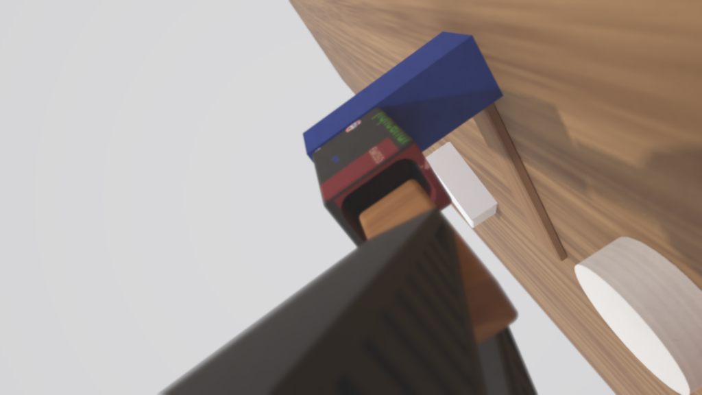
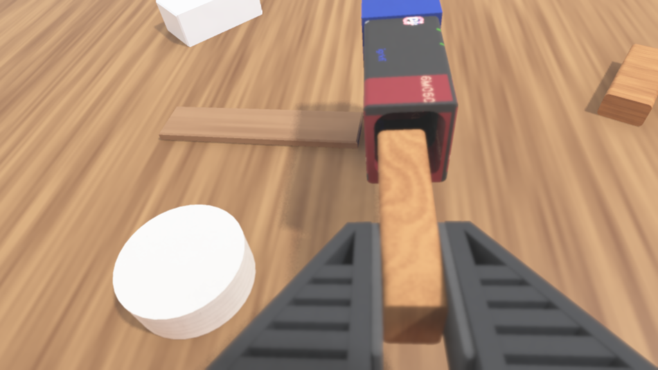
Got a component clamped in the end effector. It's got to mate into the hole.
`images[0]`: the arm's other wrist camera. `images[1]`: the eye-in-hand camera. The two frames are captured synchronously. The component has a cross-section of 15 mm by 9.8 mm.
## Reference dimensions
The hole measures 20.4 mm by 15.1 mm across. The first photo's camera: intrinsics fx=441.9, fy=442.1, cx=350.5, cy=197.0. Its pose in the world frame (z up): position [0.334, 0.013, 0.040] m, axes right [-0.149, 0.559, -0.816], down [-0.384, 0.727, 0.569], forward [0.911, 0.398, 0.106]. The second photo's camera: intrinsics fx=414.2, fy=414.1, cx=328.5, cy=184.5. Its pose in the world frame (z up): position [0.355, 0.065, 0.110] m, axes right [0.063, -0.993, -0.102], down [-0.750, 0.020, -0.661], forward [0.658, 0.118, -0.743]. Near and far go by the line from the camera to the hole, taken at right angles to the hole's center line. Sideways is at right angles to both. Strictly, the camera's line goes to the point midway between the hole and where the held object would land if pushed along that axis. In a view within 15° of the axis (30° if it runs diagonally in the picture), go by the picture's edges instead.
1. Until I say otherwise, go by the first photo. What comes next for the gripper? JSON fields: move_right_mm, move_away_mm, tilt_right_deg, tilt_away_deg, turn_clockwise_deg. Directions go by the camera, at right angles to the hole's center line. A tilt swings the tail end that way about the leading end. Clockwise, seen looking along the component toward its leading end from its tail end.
{"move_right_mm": -0.3, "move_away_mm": -1.8, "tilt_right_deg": 0, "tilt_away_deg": 0, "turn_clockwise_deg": 0}
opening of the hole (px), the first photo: [389, 203]
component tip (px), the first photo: [396, 212]
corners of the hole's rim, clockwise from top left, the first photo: [333, 204], [410, 151], [443, 201], [370, 250]
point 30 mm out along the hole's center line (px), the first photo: [431, 275]
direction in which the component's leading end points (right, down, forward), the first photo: [-0.15, -0.38, 0.91]
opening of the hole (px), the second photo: [408, 147]
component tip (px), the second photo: [400, 156]
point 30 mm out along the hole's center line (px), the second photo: [418, 265]
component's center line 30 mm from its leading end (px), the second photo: [409, 277]
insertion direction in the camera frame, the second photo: [0.06, -0.75, 0.66]
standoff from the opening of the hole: 2.4 mm
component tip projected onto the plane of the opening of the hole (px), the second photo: [399, 148]
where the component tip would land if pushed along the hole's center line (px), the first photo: [394, 208]

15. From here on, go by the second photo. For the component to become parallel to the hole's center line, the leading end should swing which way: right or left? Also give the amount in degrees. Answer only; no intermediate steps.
0 degrees
